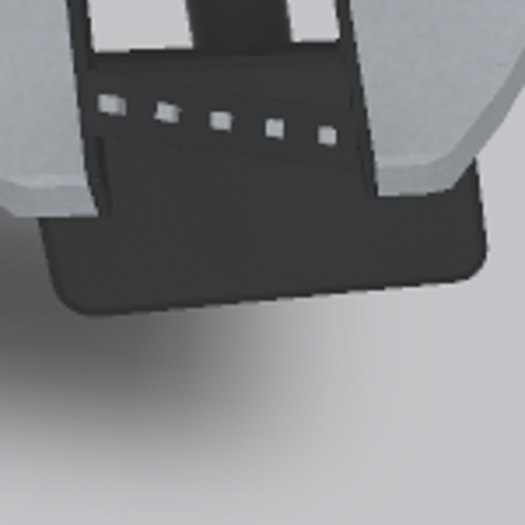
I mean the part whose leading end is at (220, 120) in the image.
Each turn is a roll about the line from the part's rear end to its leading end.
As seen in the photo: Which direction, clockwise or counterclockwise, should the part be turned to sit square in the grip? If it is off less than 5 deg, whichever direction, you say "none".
counterclockwise

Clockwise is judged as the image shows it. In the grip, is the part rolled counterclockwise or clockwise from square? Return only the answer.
clockwise

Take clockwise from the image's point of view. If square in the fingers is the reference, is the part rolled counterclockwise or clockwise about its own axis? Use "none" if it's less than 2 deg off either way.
clockwise
